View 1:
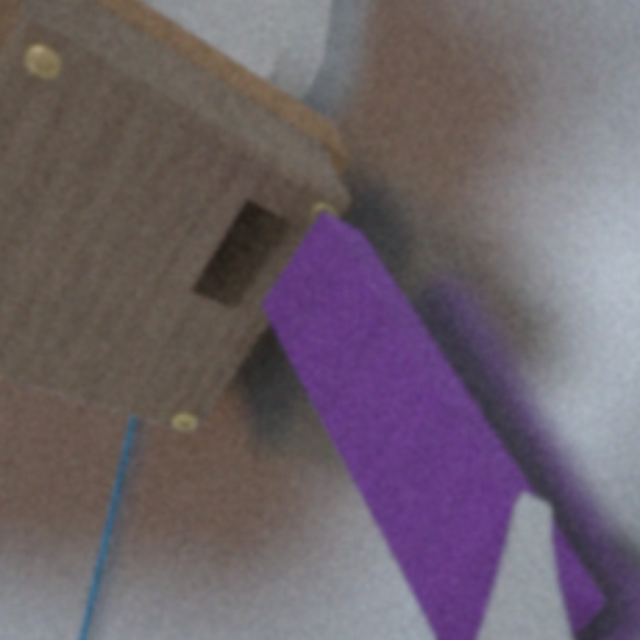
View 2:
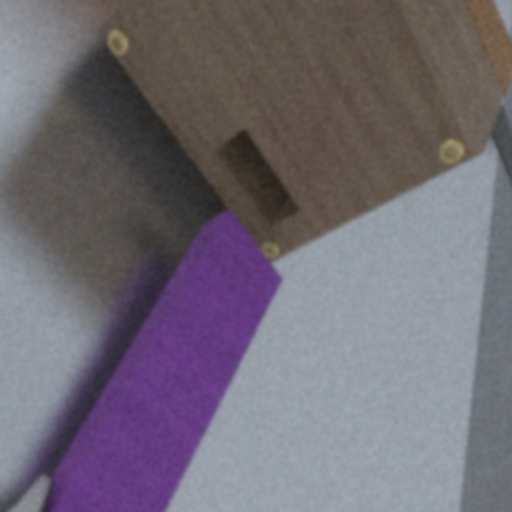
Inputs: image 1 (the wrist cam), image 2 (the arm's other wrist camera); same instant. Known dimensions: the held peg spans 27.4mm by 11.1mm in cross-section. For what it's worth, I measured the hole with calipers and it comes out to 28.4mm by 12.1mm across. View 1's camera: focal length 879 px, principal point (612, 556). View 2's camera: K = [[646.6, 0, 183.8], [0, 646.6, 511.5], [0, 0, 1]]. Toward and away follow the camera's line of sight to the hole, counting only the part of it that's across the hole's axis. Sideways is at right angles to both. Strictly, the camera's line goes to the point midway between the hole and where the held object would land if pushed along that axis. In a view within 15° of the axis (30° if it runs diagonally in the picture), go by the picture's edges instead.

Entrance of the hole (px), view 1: (241, 257)
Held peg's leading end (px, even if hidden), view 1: (309, 265)
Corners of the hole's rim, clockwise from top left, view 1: (247, 198), (293, 222), (236, 310), (189, 291)
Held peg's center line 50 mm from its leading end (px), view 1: (386, 395)
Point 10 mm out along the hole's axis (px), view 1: (249, 280)
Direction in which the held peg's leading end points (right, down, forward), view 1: [-0.50, -0.72, 0.49]
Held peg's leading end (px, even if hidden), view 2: (245, 249)
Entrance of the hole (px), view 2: (258, 180)
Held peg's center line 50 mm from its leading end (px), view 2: (179, 369)
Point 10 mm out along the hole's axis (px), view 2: (246, 199)
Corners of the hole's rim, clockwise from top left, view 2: (215, 150), (244, 127), (300, 210), (270, 227)
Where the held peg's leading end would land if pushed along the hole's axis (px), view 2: (260, 224)
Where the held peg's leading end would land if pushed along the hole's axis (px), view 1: (297, 236)
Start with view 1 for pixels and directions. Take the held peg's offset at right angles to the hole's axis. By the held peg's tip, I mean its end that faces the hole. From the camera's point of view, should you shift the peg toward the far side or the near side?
The far side
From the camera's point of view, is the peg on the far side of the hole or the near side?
The near side
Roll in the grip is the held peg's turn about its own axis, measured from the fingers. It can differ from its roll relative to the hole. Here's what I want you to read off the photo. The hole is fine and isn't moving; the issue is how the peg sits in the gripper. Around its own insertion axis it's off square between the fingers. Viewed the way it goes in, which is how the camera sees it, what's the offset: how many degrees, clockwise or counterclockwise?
12 degrees clockwise
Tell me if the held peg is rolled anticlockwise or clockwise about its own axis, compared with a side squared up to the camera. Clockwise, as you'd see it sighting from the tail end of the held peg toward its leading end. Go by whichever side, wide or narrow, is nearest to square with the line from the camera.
Anticlockwise
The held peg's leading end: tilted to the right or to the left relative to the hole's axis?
Left
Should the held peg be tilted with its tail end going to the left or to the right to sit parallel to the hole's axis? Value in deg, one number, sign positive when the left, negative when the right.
5
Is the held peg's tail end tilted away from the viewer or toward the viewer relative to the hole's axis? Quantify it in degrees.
Away, 1 degree
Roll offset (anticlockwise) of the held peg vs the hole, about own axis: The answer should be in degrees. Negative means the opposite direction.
-1
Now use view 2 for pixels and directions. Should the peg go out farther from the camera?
No
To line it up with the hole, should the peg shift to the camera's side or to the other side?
the camera's side
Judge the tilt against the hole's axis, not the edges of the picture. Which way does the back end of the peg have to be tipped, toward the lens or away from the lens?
Toward the lens
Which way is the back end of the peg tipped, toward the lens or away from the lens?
Away from the lens
